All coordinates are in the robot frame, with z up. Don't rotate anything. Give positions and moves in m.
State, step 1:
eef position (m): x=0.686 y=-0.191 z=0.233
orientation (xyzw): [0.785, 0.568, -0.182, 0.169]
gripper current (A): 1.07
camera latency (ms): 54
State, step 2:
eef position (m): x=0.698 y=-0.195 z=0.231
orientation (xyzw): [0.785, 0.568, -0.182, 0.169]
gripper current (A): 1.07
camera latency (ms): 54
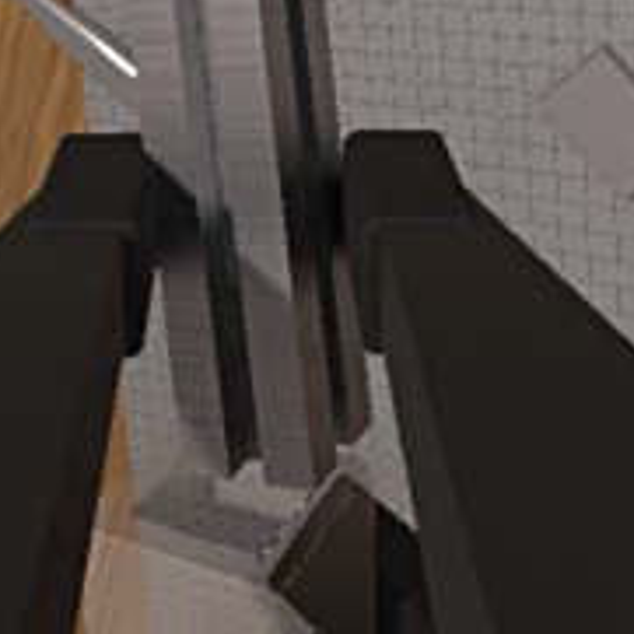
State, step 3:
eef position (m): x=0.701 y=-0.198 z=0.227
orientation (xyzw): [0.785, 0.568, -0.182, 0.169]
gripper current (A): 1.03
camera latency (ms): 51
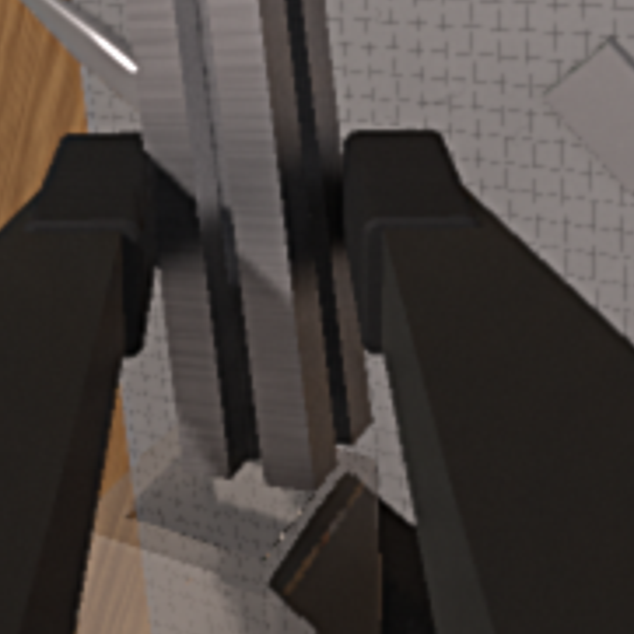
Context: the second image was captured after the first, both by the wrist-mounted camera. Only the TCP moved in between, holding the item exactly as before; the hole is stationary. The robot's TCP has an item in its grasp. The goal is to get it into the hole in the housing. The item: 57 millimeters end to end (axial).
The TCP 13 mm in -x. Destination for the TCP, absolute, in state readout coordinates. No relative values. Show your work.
Now at x=0.701 y=-0.198 z=0.227
Move by x=-0.013 y=0.000 z=0.000
x: 0.701 - 0.013 = 0.688
y: -0.198 + 0.000 = -0.198
z: 0.227 + 0.000 = 0.227
Answer: x=0.688 y=-0.198 z=0.227
